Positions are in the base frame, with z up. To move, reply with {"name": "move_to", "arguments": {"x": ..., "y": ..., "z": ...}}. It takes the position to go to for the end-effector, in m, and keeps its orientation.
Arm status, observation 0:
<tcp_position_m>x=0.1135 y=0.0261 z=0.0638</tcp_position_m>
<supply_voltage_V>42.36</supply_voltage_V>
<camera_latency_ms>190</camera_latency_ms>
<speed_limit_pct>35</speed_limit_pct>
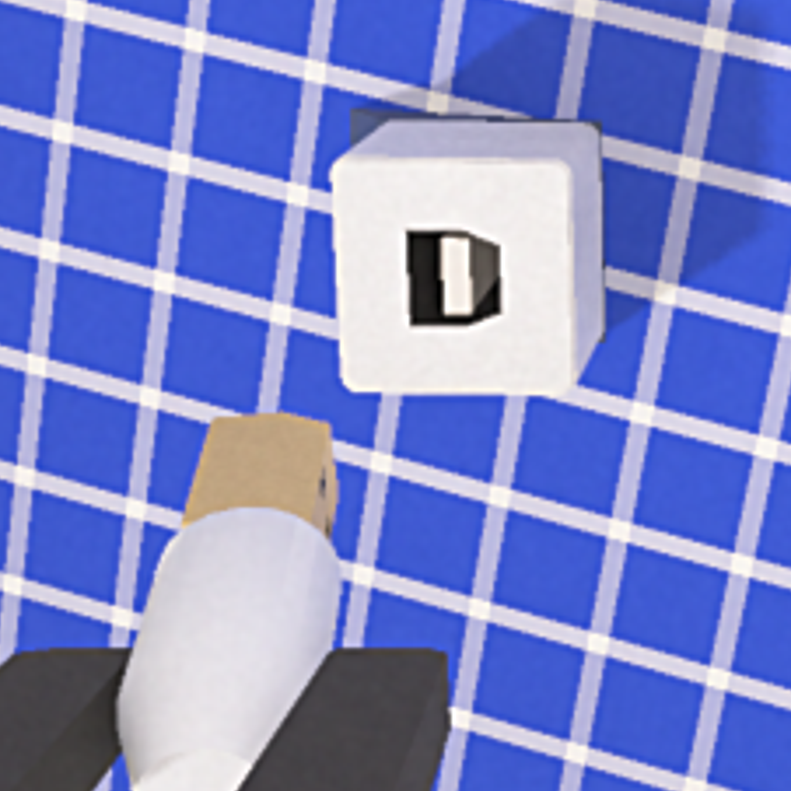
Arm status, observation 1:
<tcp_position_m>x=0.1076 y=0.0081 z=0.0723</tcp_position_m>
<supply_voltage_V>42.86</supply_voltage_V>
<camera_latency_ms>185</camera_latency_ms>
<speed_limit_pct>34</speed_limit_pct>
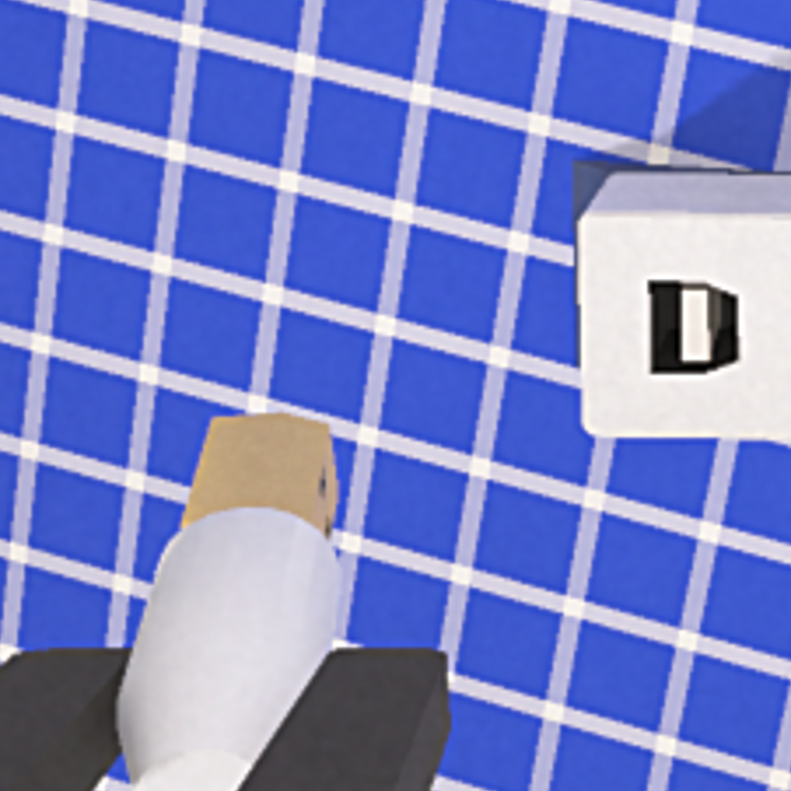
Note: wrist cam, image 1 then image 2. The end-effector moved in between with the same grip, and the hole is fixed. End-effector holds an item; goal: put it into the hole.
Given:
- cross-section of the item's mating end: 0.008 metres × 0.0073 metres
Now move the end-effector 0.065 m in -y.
{"name": "move_to", "arguments": {"x": 0.1076, "y": -0.0569, "z": 0.0723}}
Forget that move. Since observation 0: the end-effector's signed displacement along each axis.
x=-0.0059 y=-0.0180 z=0.0085
